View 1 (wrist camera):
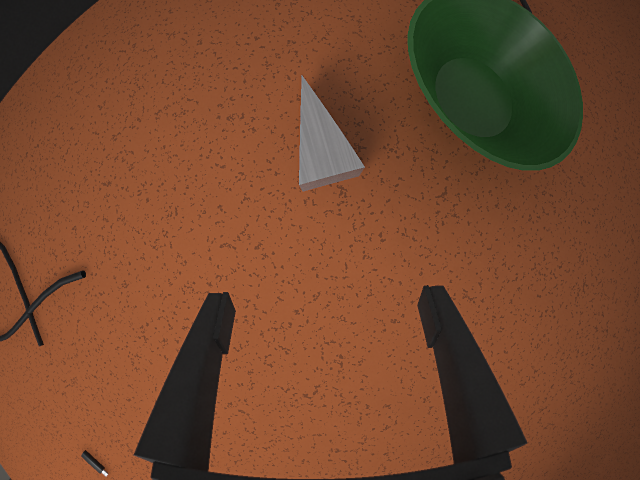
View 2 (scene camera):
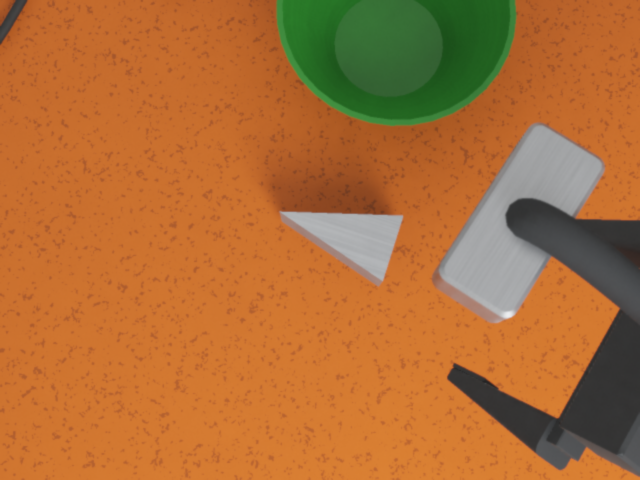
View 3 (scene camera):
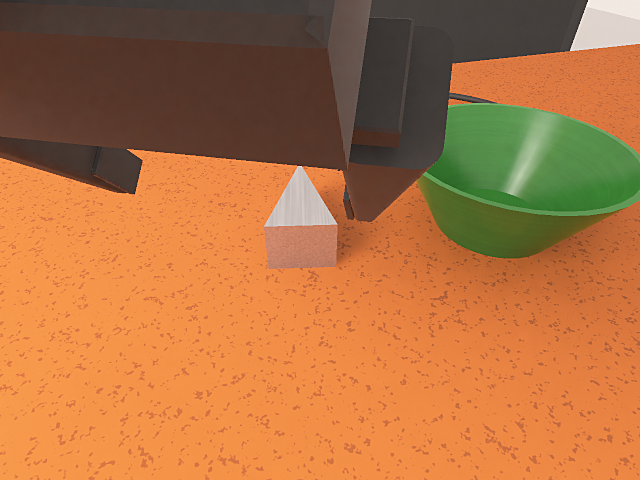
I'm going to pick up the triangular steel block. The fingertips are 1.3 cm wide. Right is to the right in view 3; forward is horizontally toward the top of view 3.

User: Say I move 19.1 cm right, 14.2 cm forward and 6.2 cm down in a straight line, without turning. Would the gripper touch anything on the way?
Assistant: Yes
